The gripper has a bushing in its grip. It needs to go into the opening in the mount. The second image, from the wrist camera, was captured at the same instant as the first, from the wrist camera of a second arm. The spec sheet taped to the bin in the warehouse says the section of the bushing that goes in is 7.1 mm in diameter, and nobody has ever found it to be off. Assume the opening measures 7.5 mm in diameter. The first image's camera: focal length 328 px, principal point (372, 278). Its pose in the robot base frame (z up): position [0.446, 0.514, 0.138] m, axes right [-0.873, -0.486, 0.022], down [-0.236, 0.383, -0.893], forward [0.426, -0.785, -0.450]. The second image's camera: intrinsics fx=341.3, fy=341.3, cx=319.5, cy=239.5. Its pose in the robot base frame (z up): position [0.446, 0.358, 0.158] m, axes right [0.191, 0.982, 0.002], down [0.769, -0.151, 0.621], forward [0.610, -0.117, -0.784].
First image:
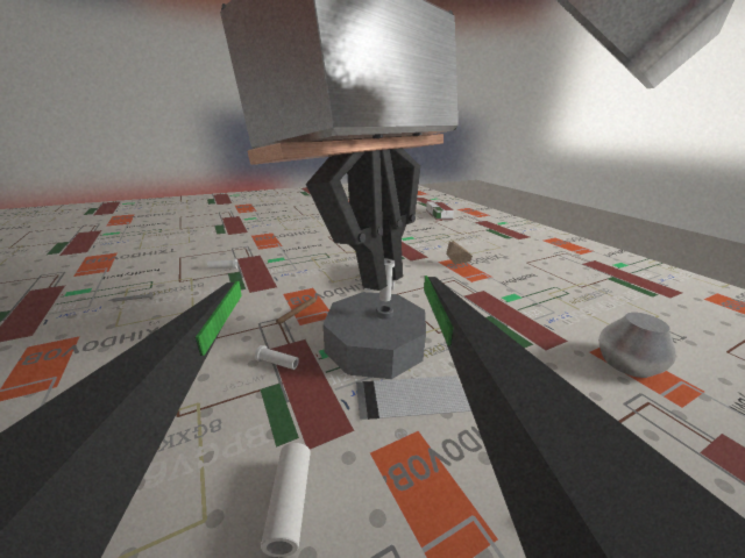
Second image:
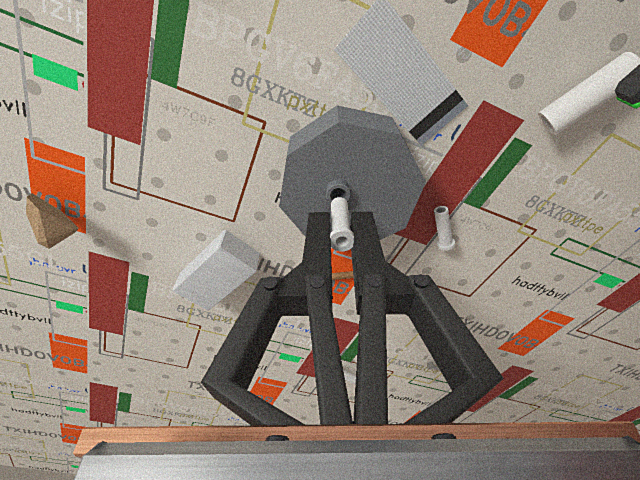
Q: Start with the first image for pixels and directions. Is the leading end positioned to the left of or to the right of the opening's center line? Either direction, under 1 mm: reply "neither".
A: neither
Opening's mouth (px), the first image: (384, 308)
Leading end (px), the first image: (385, 298)
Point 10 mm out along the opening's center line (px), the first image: (385, 295)
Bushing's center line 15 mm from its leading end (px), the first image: (386, 277)
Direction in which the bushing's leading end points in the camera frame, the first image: [-0.02, 0.90, 0.44]
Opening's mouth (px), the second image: (338, 195)
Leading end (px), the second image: (339, 204)
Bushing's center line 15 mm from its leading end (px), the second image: (340, 225)
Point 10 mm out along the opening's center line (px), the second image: (339, 207)
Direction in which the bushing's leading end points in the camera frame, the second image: [0.00, -0.62, 0.78]
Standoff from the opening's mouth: 7.7 mm
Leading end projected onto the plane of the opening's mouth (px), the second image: (338, 195)
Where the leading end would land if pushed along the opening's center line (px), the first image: (384, 308)
